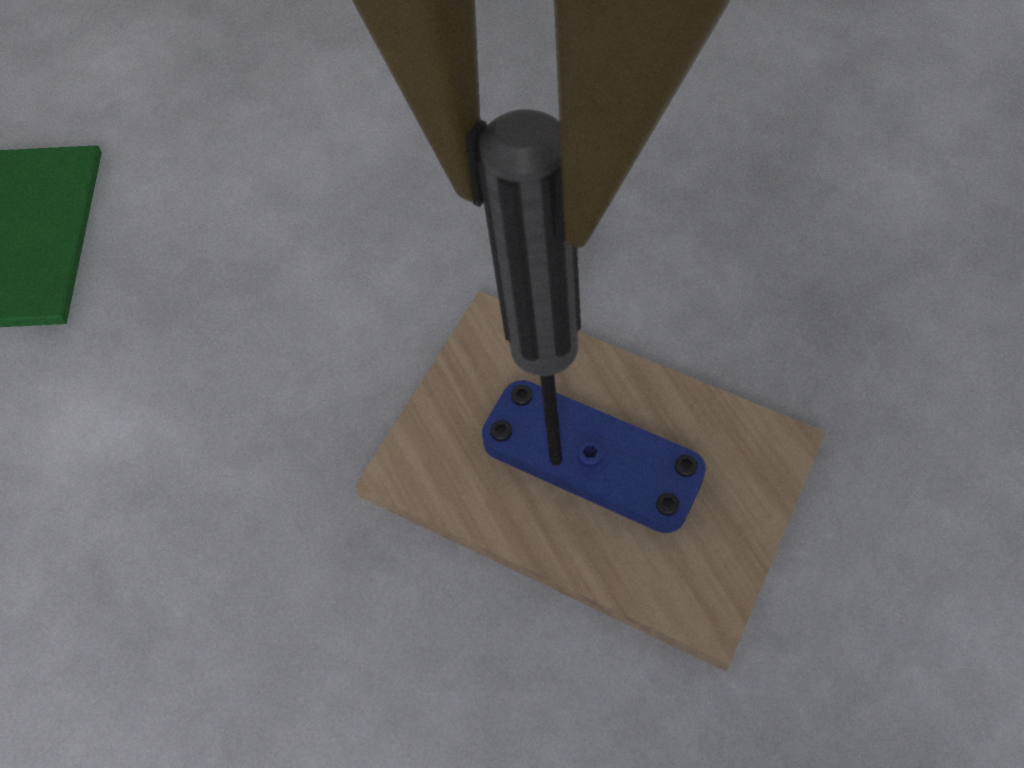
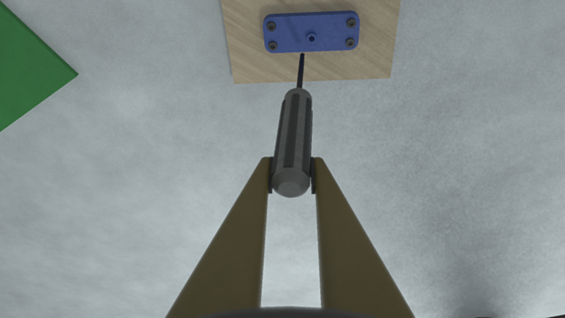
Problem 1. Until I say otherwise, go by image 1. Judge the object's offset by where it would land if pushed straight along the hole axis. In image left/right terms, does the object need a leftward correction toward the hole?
No
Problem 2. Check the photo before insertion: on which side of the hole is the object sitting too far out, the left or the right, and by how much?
The left, 9 mm
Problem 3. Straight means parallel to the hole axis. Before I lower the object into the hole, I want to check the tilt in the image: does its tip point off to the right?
Yes
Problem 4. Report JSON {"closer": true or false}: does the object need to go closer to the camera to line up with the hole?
{"closer": false}
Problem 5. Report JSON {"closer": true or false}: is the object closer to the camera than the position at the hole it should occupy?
{"closer": true}
